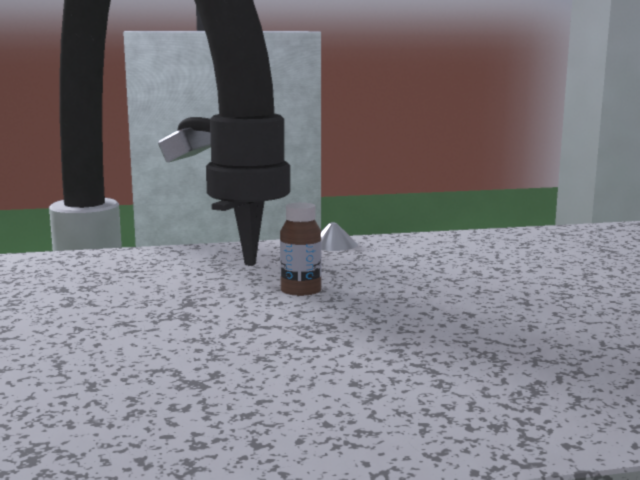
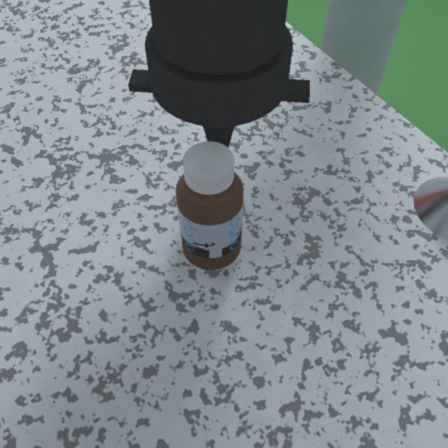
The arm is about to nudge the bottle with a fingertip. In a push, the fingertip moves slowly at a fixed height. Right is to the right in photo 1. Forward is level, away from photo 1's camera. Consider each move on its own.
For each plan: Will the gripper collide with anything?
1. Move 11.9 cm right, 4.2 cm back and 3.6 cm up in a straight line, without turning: Yes
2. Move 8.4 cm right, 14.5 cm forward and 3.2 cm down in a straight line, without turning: Yes
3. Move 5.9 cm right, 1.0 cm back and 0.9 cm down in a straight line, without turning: Yes
